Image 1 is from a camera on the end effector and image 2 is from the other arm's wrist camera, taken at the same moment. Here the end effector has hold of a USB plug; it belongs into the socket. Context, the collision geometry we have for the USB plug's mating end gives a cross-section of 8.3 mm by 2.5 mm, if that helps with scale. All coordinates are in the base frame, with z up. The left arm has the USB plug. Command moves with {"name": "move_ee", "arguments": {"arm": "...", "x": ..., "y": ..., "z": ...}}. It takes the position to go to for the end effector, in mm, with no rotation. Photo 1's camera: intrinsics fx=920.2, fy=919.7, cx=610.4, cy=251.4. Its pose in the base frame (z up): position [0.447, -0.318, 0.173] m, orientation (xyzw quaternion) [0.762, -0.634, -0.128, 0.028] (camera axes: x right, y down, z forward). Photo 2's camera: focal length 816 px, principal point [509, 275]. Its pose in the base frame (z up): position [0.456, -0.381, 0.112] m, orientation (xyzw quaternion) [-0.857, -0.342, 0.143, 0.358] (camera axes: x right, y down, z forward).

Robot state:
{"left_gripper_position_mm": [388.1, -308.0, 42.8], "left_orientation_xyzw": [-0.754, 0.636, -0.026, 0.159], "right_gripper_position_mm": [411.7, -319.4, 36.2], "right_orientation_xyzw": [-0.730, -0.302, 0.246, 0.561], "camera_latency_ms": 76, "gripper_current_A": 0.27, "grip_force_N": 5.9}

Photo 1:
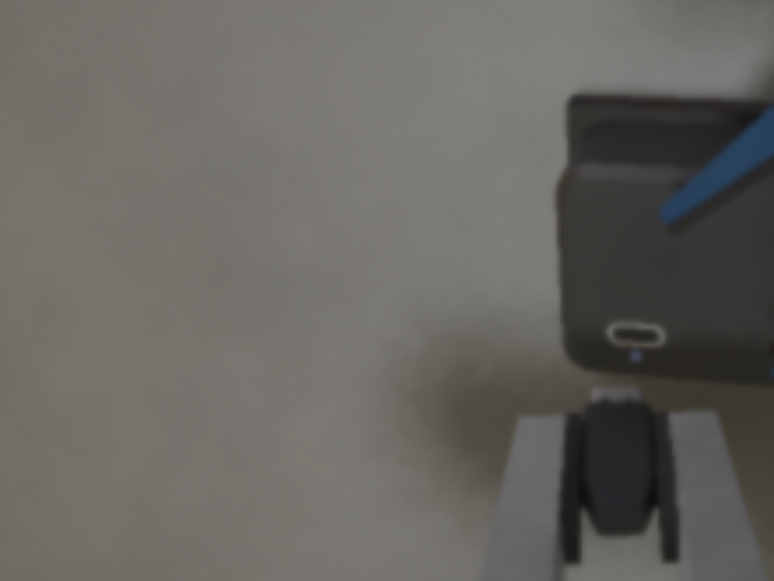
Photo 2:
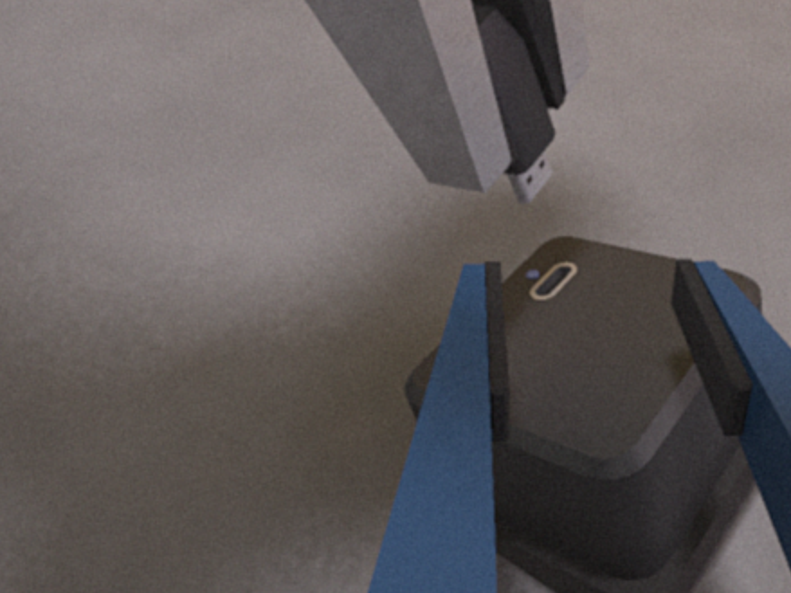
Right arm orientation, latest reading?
[-0.730, -0.302, 0.246, 0.561]
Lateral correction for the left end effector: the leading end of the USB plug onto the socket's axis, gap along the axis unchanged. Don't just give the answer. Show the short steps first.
Now at [388.1, -308.0, 42.8]
Move by [-0.1, -0.7, 0.0]
x: 388.1 - 0.1 = 388.0
y: -308.0 - 0.7 = -308.7
z: 42.8 + 0.0 = 42.8
Answer: {"name": "move_ee", "arguments": {"arm": "left", "x": 388.0, "y": -308.7, "z": 42.8}}
